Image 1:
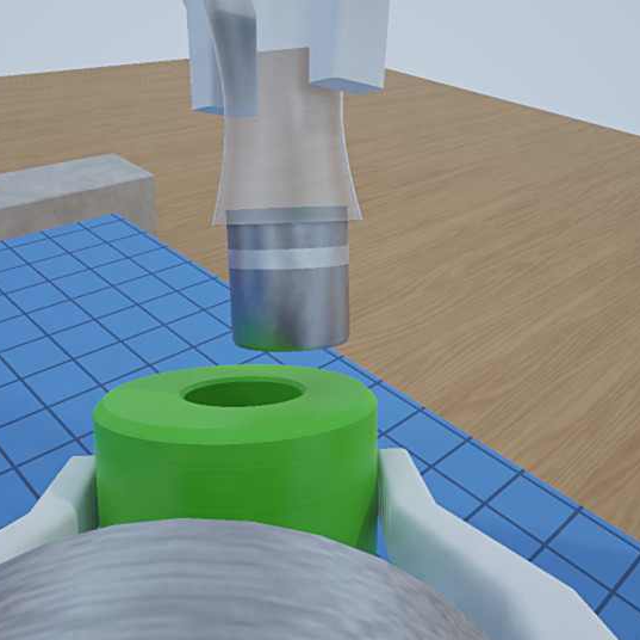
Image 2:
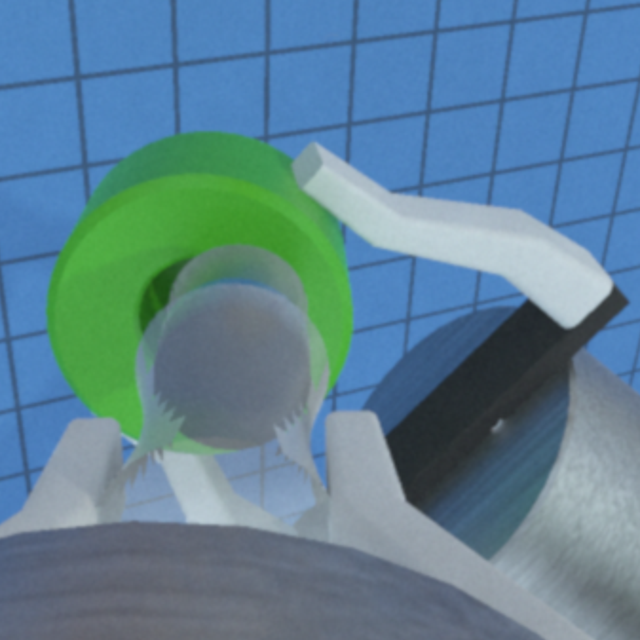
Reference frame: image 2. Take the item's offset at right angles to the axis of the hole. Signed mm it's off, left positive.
-6.3 mm
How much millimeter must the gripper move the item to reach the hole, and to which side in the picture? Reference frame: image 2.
6.3 mm to the left
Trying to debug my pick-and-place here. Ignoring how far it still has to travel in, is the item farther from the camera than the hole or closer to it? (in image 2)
Closer
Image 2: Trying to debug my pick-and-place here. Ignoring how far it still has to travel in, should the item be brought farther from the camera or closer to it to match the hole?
Farther
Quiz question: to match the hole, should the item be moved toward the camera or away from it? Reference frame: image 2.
Away from it
